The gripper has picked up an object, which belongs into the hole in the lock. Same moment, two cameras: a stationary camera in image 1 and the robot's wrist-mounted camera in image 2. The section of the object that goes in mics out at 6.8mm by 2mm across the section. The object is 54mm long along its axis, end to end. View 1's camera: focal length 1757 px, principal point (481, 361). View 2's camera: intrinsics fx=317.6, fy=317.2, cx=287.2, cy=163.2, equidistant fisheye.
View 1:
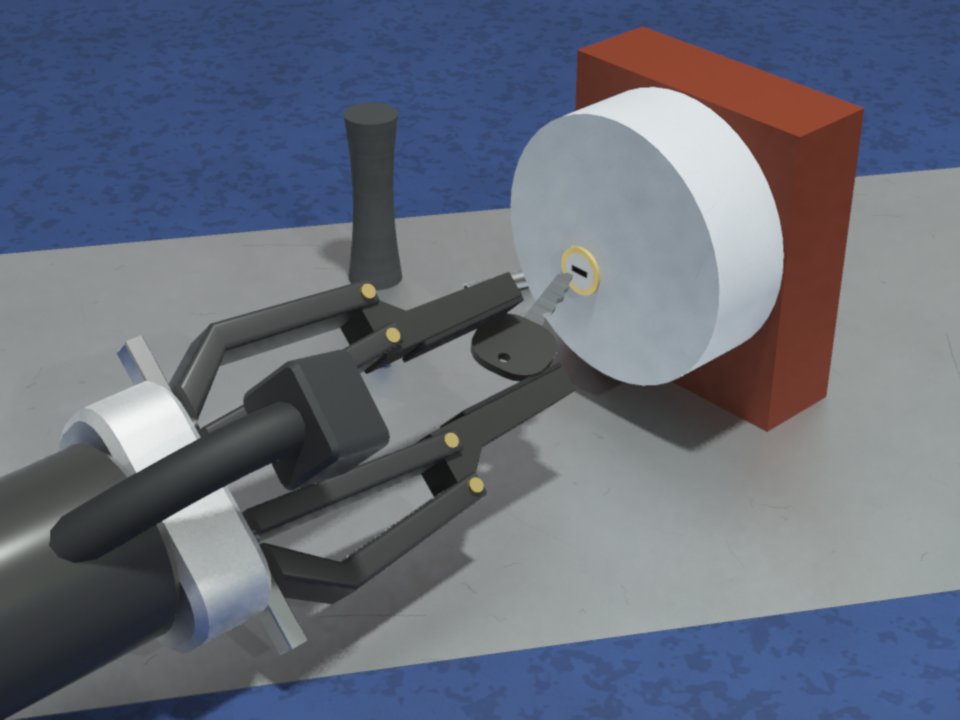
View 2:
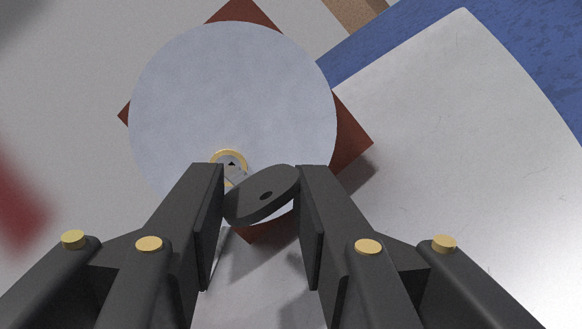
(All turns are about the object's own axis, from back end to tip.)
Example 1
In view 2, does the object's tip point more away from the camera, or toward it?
away
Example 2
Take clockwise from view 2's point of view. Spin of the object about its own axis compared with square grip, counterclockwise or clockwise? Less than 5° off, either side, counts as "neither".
counterclockwise
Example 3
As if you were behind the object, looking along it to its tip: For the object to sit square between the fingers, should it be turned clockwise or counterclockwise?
clockwise
